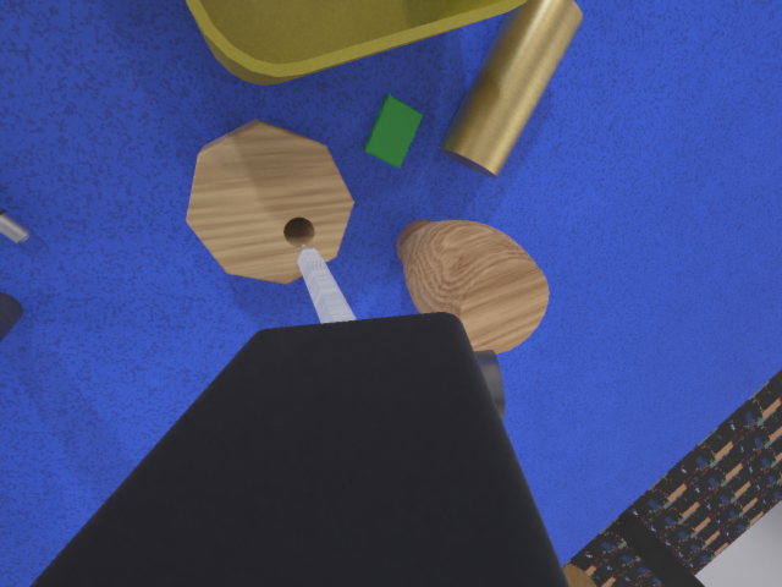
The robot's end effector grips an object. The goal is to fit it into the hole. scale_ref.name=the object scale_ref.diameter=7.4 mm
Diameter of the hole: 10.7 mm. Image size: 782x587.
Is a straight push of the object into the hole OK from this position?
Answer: No. Shift the object 1.3 mm towards the camera. Then push it straight in.
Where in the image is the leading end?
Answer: (303, 245)
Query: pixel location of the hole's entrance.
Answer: (299, 232)
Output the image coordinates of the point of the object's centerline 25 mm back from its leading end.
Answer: (316, 274)
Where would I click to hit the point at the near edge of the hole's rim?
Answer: (292, 218)
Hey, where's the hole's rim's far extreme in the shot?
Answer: (305, 245)
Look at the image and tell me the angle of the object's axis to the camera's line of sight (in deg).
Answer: 20
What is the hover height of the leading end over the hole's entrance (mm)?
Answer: 10.4
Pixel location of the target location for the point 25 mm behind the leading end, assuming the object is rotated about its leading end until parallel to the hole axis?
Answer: (316, 274)
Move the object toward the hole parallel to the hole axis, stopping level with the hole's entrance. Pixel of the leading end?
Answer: (299, 236)
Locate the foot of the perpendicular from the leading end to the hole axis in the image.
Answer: (303, 241)
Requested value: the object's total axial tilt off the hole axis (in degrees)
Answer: 0
